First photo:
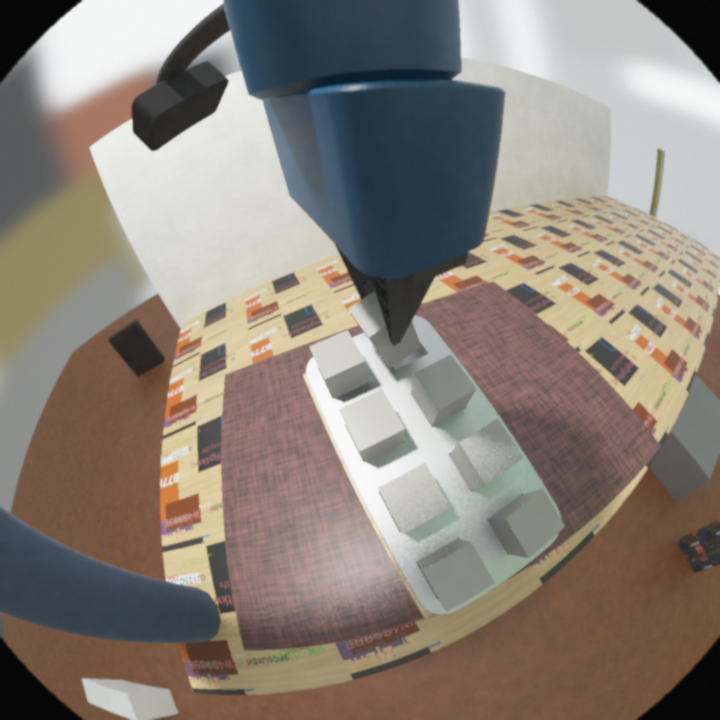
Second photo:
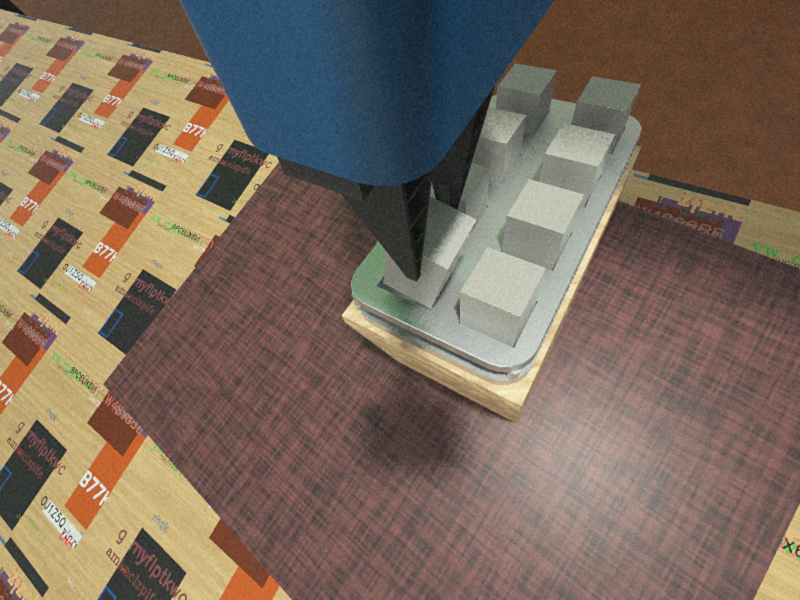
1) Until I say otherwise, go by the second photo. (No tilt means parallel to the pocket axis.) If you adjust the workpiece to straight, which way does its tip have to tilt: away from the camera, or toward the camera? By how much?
Toward the camera, 11.7 degrees

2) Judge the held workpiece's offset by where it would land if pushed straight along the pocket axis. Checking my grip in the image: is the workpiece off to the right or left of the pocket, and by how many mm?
Right, 3.3 mm

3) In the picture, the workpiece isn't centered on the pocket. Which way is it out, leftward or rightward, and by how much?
Rightward, 3.3 mm

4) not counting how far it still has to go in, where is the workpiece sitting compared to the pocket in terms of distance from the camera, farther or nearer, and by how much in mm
nearer, 3.9 mm

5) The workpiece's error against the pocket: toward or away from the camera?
Toward

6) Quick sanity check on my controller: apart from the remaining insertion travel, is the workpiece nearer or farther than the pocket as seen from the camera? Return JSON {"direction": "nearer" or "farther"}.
{"direction": "nearer"}

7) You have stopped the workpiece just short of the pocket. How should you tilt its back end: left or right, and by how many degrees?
Left, 11.0°

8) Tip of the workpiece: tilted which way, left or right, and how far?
11.0° to the left

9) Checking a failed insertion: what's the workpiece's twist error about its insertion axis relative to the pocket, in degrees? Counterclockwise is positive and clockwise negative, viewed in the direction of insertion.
2.2°
